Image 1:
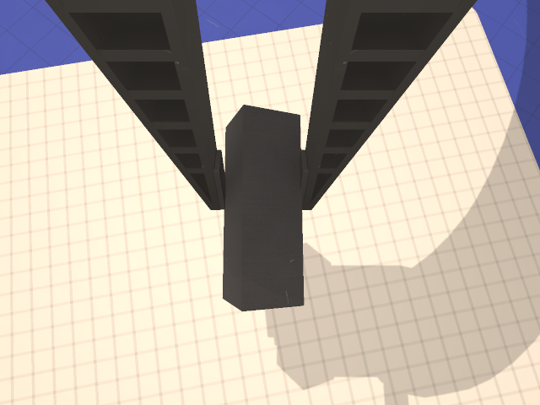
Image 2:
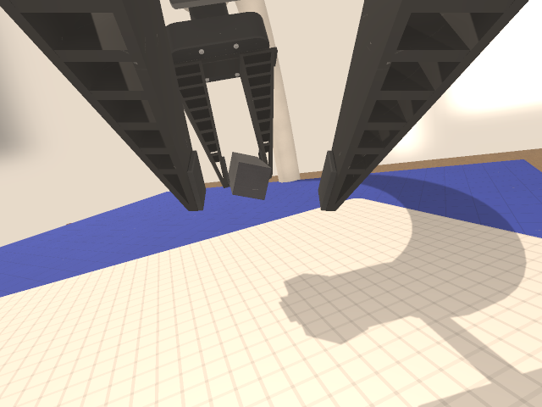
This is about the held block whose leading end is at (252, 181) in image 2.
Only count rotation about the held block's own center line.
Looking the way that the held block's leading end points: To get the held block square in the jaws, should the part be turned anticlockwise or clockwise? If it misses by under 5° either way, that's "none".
clockwise
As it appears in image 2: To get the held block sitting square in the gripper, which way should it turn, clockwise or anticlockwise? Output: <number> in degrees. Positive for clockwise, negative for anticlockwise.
-22
